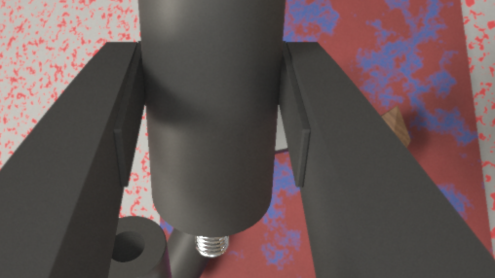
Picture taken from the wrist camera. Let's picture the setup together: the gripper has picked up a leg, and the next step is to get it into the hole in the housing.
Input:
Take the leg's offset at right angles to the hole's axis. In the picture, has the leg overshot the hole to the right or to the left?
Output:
It has overshot to the right.
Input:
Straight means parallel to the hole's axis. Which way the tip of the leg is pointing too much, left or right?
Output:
It points too much to the left.
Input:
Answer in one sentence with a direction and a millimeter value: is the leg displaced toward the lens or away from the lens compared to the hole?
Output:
It is displaced 5.4 mm toward the lens.
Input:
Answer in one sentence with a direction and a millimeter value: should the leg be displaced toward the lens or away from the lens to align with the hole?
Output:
It should be displaced 5.4 mm away from the lens.
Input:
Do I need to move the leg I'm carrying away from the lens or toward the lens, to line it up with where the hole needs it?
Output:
I need to move it away from the lens.
